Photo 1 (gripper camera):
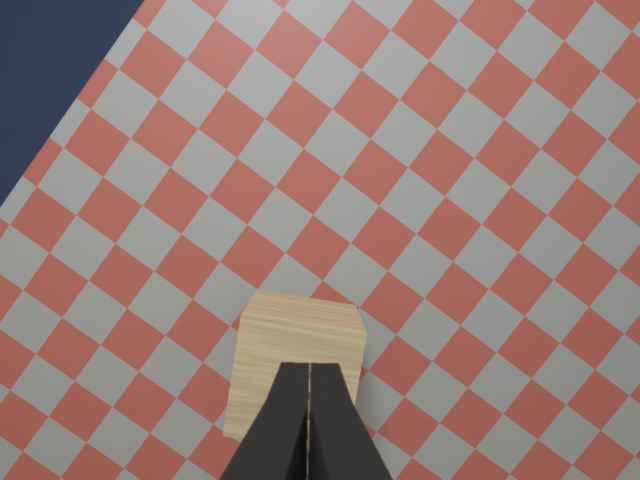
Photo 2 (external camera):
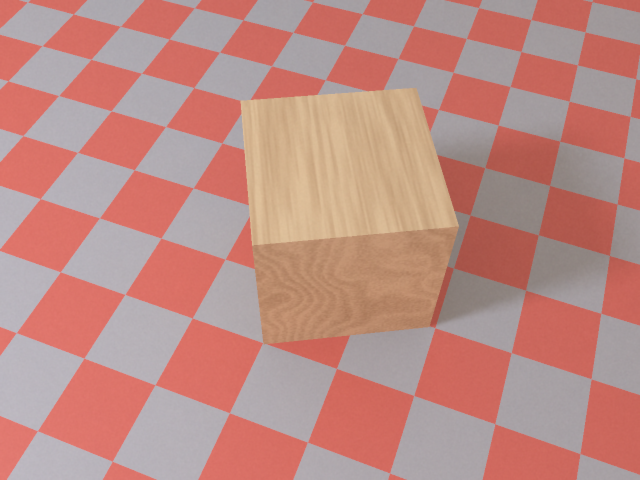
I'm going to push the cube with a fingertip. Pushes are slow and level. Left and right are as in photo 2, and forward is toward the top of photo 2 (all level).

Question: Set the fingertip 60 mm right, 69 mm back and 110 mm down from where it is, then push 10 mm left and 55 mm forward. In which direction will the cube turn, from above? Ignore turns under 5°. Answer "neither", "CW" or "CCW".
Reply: CCW
